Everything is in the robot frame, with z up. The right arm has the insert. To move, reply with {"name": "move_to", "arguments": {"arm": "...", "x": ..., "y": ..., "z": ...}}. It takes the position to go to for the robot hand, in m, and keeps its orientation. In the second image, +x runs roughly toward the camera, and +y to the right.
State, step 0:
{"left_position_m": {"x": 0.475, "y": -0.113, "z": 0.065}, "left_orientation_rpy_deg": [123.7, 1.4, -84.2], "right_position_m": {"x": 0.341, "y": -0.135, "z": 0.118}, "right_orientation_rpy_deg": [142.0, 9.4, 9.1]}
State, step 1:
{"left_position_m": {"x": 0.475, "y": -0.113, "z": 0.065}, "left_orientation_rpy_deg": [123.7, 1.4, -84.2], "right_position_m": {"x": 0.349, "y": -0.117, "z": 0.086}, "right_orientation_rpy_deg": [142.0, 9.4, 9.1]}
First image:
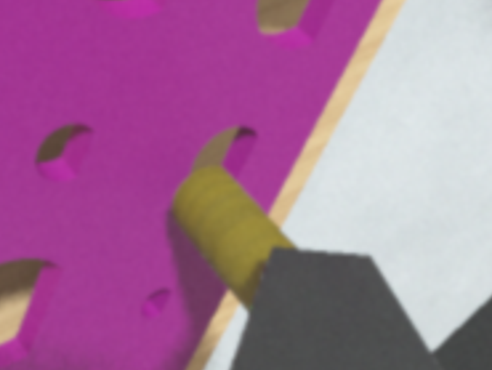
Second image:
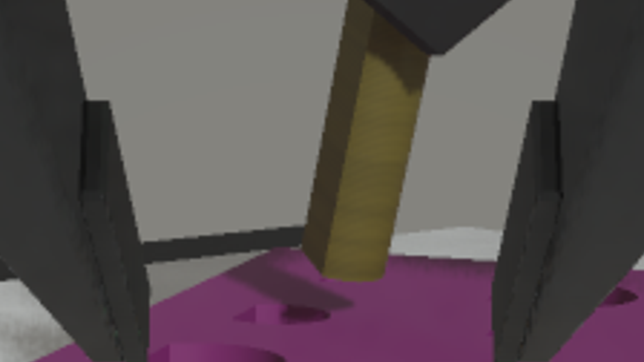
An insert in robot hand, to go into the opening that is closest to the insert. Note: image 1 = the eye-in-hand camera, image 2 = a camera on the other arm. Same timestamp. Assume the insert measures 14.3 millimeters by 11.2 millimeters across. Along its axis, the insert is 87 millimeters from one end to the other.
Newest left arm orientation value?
[123.7, 1.4, -84.2]
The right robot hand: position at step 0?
{"x": 0.341, "y": -0.135, "z": 0.118}
